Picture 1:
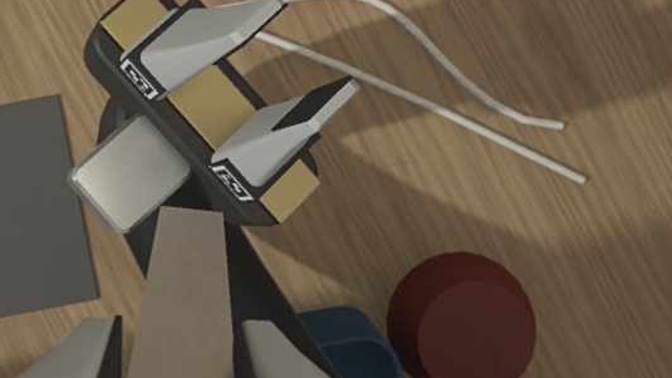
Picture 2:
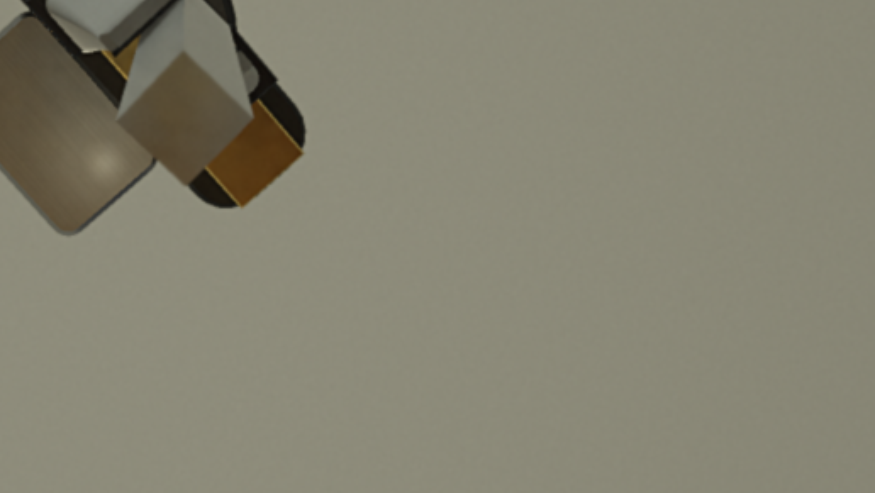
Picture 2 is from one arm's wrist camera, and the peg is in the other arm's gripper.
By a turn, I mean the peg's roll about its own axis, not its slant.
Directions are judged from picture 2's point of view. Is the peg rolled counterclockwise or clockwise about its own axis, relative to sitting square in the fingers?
counterclockwise
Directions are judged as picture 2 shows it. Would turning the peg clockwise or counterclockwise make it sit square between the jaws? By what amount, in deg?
clockwise, 5 deg
